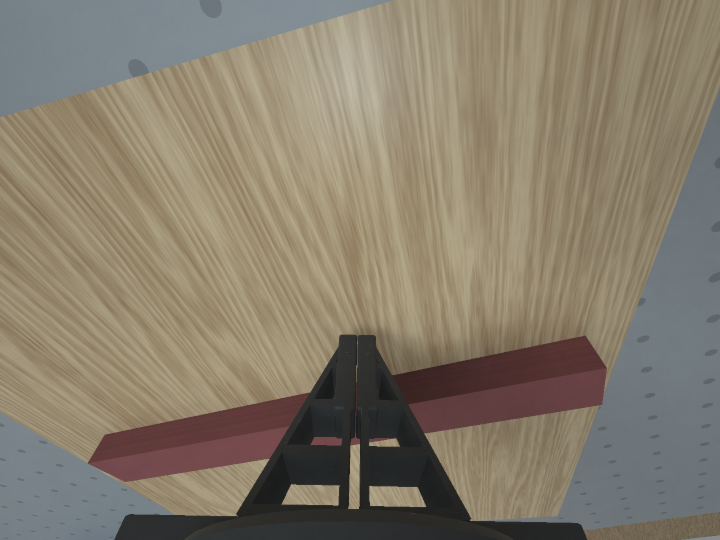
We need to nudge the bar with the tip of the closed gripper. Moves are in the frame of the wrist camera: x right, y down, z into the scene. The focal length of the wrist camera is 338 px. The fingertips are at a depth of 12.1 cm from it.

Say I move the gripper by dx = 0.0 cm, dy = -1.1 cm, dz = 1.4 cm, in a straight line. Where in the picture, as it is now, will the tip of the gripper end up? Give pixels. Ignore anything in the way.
(358, 314)

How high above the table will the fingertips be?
-1.2 cm

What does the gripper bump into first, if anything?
The table
